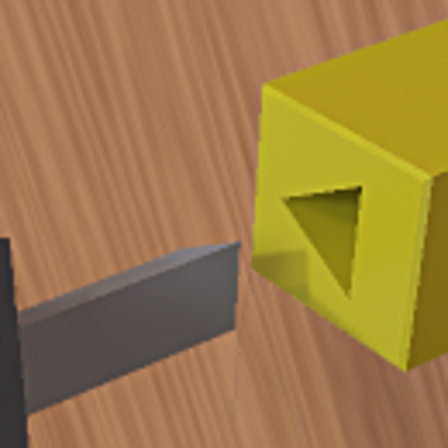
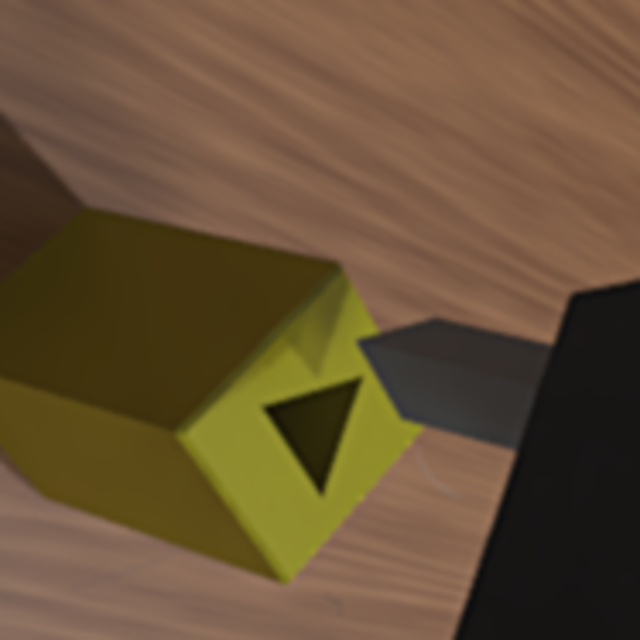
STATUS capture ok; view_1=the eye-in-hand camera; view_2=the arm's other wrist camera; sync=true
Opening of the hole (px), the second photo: (316, 426)
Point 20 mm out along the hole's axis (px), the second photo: (534, 490)
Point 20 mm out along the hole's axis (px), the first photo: (99, 323)
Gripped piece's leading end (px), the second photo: (397, 359)
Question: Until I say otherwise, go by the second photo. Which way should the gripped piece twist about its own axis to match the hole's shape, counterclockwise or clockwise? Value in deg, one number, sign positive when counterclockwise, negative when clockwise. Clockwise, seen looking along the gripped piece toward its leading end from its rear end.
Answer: 0.0
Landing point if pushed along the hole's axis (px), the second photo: (334, 342)
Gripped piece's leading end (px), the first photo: (219, 273)
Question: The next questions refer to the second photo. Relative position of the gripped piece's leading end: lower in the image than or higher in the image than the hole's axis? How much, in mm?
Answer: Higher, 6 mm
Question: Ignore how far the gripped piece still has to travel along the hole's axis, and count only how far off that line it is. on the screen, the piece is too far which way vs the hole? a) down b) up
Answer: b
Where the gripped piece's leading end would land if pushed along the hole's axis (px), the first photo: (283, 247)
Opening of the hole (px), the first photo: (330, 228)
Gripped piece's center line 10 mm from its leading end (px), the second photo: (509, 387)
